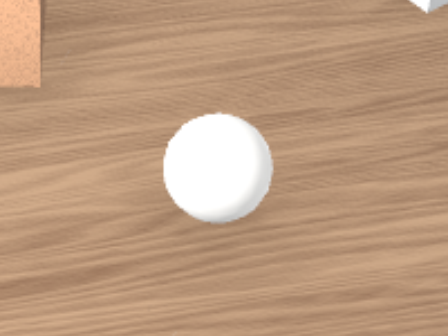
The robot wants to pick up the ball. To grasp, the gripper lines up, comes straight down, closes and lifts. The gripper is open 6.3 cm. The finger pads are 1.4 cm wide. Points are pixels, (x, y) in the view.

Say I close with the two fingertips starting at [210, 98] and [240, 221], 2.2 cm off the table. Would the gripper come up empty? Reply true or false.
false
